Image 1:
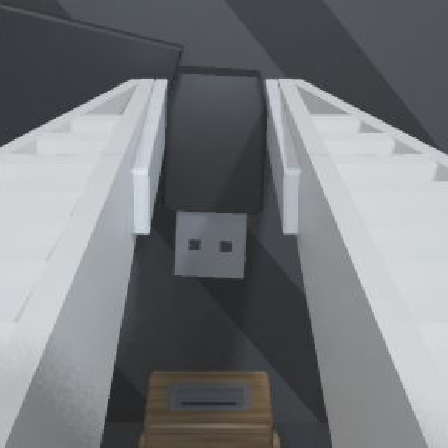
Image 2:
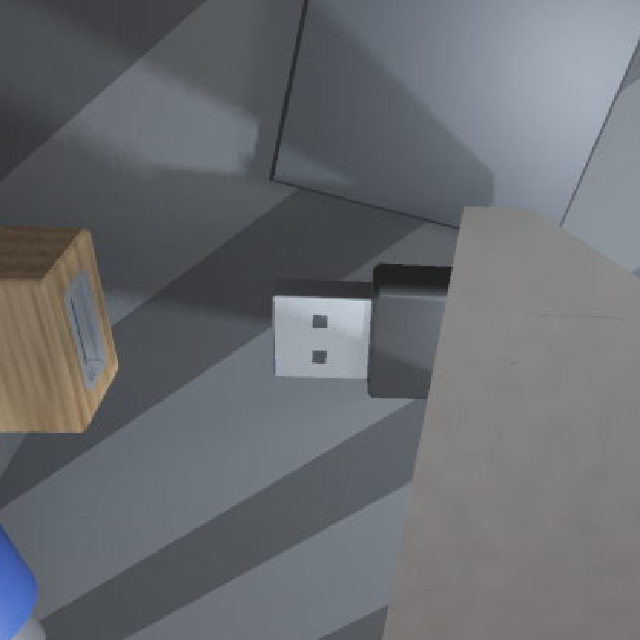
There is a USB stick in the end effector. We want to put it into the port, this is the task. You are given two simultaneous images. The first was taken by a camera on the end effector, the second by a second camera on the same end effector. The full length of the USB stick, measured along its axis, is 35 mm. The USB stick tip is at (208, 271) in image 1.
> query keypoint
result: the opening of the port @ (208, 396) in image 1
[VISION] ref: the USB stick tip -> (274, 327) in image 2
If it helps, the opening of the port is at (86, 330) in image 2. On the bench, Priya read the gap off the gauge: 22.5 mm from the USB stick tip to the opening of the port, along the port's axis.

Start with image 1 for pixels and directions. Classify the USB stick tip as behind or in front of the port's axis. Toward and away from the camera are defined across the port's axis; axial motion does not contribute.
behind
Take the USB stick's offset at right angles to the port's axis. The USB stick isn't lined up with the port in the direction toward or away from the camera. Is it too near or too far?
Too far
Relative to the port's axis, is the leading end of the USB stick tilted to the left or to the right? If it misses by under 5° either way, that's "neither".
neither
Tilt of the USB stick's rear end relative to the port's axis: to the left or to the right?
right
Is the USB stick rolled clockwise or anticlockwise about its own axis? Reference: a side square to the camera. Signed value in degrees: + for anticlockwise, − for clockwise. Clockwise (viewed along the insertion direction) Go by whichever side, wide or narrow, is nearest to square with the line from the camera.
1
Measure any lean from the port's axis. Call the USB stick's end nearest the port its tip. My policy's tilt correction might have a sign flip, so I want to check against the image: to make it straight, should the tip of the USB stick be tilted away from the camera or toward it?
The tip should be tilted away from the camera.
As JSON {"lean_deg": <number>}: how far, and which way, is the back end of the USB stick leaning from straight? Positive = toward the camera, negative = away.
{"lean_deg": -3}
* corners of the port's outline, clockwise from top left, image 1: (174, 387), (243, 387), (244, 405), (173, 405)
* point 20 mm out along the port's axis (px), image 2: (252, 334)
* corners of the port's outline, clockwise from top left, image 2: (83, 277), (102, 360), (89, 382), (69, 297)
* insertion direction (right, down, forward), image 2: [-1.00, -0.02, -0.04]
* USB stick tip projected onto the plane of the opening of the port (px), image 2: (91, 323)
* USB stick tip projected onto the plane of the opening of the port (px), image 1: (208, 390)
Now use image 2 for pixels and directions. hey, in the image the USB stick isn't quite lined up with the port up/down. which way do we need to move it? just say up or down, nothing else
down
